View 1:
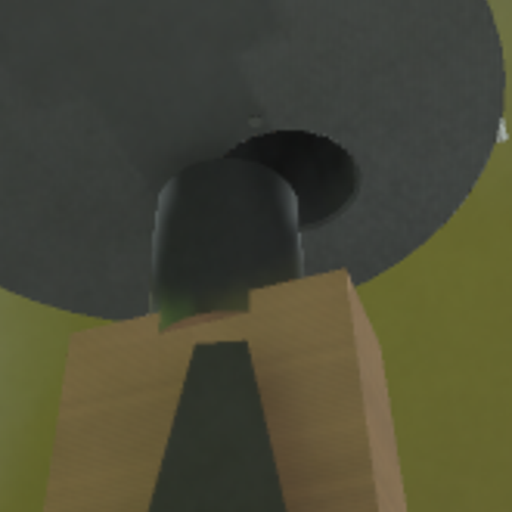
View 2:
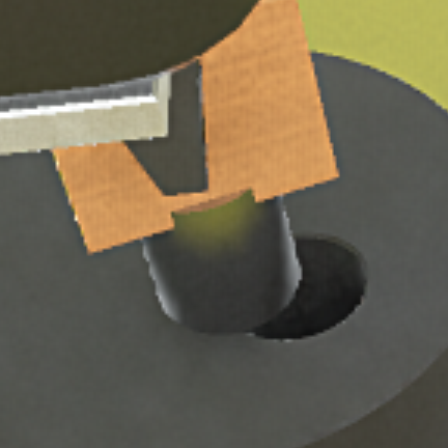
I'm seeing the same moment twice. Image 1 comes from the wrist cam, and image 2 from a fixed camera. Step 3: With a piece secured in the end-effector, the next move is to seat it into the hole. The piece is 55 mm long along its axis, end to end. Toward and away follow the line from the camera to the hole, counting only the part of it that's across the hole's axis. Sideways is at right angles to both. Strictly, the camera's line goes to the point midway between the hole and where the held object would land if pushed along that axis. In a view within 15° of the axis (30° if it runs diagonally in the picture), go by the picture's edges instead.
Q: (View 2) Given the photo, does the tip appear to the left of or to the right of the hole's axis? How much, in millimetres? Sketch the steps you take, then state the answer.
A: Tip at [230, 286], hole at [294, 285]
Gap along the axis ≈ 2.4 mm
Pushed straight in, it lands at [233, 297]
Its miss has a component of 61.6 px to the left
Scale that way ≈ 6.93 px/mm
Offset = 61.6 / 6.93 = 8.9 mm
Answer: left, 8.9 mm
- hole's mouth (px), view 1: [286, 184]
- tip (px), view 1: [227, 205]
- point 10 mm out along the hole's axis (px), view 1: [290, 238]
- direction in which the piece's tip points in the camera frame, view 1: [-0.03, -0.61, 0.79]
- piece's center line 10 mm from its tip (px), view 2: [217, 238]
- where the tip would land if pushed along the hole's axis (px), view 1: [227, 192]
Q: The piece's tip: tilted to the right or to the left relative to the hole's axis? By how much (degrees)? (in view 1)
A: 0°
